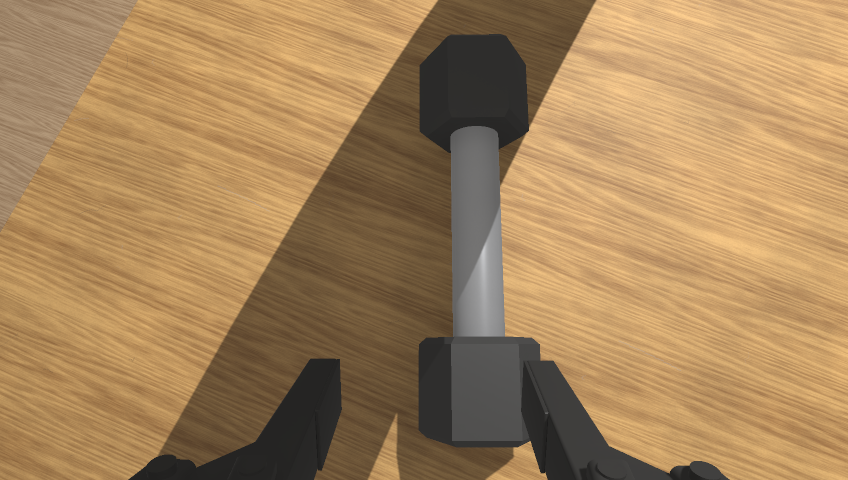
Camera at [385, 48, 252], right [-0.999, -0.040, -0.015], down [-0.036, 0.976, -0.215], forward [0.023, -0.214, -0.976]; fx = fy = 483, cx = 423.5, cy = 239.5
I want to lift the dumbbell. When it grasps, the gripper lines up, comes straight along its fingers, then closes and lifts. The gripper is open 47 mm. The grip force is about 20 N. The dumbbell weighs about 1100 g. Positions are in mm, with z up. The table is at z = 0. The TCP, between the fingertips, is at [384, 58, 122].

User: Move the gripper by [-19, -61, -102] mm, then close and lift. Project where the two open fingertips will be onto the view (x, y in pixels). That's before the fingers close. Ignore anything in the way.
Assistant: [426, 240] and [521, 241]

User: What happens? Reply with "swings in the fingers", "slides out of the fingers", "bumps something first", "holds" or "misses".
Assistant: holds
